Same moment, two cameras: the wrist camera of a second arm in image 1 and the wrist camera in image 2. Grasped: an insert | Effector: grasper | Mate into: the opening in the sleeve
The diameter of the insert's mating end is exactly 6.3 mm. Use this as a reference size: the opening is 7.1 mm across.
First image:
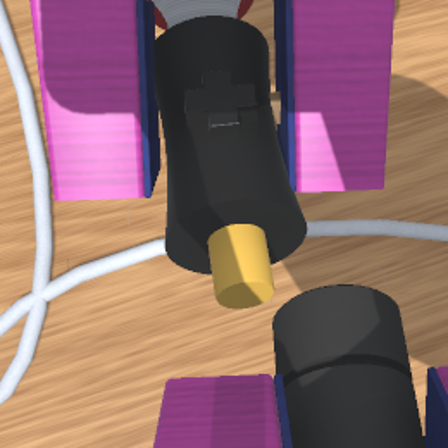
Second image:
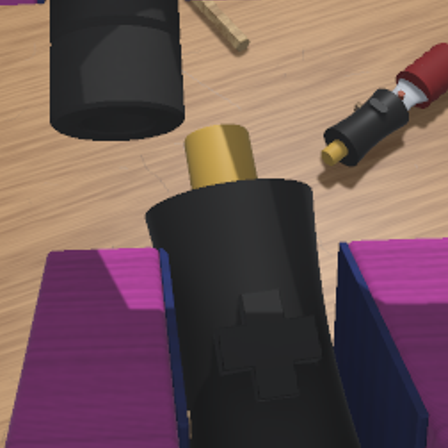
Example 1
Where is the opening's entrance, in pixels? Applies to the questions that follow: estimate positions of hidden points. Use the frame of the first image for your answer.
[335, 317]
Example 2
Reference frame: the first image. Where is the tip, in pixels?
[245, 295]
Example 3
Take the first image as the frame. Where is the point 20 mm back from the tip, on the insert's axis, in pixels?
[221, 143]
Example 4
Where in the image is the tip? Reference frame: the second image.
[215, 135]
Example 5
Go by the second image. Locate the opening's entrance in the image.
[117, 124]
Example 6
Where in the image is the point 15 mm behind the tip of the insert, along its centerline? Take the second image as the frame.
[244, 297]
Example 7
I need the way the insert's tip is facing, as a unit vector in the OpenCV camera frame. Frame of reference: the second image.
[-0.13, -0.87, 0.47]
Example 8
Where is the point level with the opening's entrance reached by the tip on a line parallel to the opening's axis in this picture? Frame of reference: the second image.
[214, 116]
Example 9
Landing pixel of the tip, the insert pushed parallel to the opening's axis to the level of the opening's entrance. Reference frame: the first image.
[246, 311]
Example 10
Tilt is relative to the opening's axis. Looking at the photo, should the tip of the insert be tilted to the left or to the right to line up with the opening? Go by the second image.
To the right.
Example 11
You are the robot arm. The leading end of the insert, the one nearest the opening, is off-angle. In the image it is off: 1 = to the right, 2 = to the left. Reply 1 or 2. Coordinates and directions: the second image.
2
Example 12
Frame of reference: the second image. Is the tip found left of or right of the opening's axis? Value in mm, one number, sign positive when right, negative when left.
+9.4
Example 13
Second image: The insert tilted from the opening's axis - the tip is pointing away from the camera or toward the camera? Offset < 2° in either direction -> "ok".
away
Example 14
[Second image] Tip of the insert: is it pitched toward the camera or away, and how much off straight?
Away, 4°
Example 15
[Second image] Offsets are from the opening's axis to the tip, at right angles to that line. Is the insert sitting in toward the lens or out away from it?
in
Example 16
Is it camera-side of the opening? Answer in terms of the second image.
Yes.
